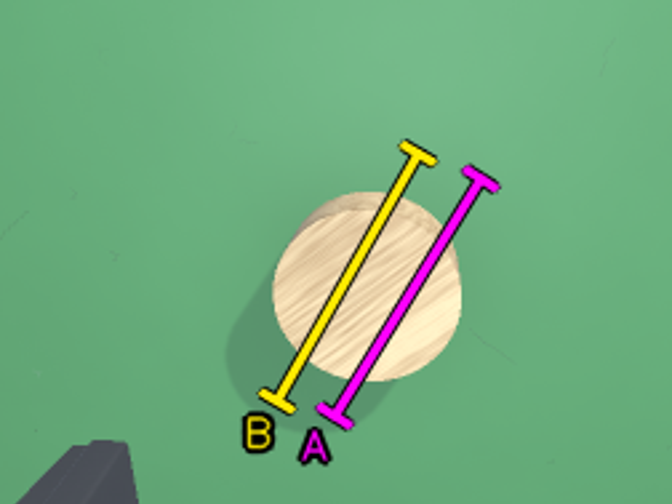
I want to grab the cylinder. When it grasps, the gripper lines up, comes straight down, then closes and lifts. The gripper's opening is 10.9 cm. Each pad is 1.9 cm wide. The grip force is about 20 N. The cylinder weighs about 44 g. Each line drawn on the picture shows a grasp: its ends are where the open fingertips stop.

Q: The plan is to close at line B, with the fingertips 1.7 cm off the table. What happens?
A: It's held firmly, and lifts cleanly.
